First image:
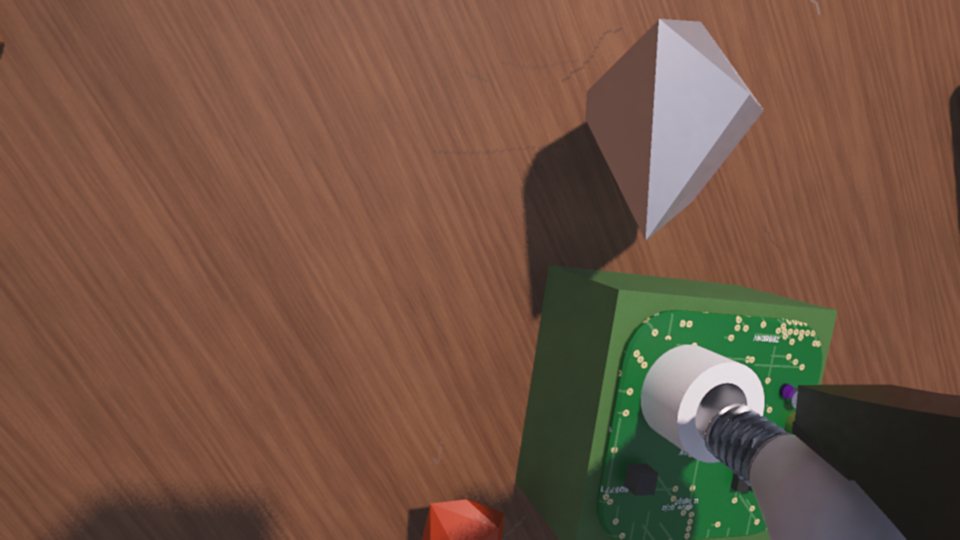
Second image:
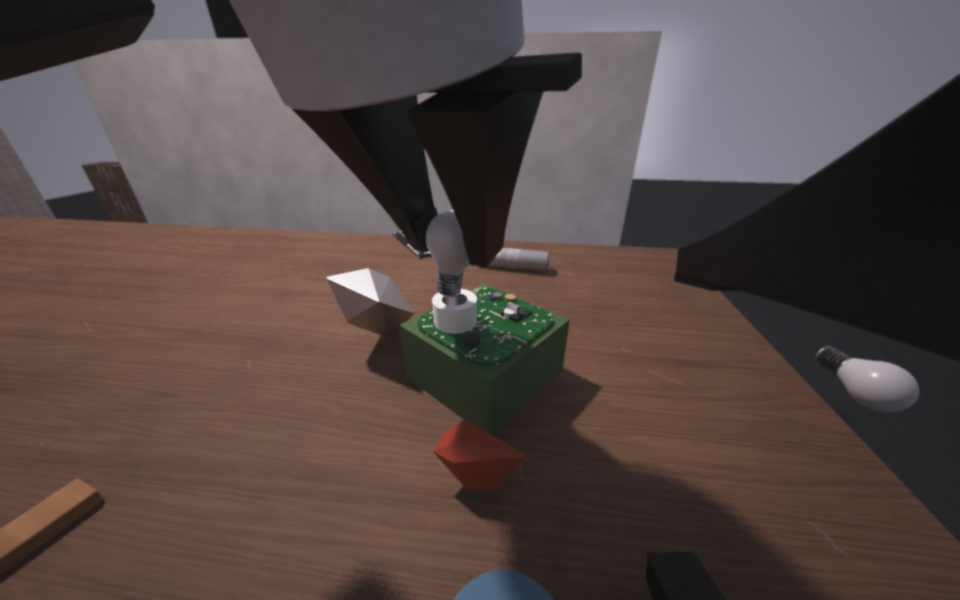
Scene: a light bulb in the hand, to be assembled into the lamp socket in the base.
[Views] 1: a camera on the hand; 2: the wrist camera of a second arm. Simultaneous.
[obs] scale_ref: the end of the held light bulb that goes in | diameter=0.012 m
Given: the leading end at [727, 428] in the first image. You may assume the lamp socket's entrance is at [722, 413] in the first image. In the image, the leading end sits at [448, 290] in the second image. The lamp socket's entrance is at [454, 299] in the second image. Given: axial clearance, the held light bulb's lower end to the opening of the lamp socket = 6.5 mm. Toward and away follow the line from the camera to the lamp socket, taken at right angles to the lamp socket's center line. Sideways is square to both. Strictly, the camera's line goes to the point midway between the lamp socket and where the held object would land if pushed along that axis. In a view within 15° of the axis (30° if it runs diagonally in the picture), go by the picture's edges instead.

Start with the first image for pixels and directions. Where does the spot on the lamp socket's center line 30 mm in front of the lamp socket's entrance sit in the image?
[851, 484]
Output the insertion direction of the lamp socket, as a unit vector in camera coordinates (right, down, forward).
[-0.33, -0.17, 0.93]
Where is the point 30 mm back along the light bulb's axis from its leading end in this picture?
[871, 534]
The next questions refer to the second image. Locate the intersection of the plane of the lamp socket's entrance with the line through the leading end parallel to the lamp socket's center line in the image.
[449, 302]
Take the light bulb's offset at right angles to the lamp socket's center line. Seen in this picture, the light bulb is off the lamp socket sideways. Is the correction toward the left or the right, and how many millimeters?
Toward the right, 2.6 mm
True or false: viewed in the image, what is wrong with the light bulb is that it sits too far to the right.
False
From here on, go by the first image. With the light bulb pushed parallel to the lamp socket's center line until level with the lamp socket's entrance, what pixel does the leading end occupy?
[705, 415]
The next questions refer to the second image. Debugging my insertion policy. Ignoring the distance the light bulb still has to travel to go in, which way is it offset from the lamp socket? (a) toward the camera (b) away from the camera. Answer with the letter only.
a
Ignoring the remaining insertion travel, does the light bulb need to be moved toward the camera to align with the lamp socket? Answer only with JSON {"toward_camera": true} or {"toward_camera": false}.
{"toward_camera": false}
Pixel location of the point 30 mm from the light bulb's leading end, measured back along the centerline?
[455, 231]
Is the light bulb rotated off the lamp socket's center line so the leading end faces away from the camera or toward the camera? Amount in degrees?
away, 3 degrees
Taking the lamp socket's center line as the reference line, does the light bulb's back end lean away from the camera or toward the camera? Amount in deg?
toward, 3 degrees
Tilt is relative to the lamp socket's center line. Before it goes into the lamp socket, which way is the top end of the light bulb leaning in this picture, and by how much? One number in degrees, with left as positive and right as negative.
-8°
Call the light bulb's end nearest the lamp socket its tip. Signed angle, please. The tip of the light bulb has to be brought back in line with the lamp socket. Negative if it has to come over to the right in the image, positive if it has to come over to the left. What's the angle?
-8°
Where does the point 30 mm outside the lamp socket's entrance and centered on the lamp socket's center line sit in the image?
[451, 241]
